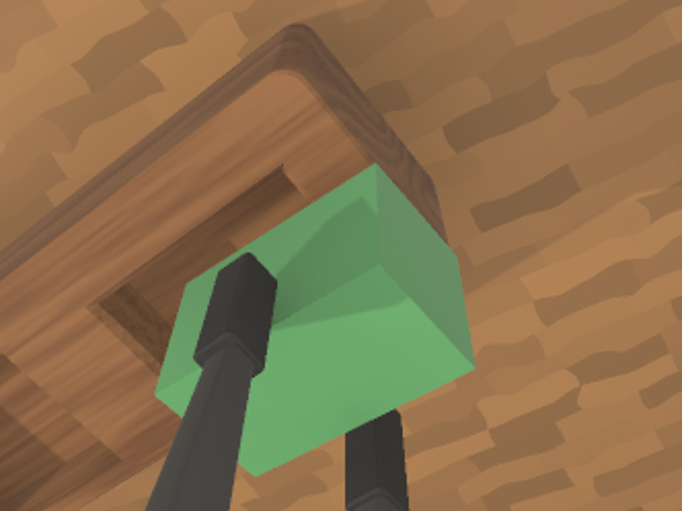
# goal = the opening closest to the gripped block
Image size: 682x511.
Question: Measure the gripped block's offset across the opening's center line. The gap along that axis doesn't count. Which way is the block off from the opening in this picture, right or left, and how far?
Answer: Right, 20 mm

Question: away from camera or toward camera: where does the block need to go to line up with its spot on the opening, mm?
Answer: away from camera, 13 mm

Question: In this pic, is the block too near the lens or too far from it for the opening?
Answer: Too near

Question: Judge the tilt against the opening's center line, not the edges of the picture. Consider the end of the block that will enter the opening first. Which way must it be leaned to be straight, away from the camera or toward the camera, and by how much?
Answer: Away from the camera, 8°

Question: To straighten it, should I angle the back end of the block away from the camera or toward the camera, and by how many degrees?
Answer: Toward the camera, 8 degrees

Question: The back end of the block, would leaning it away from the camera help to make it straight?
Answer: No
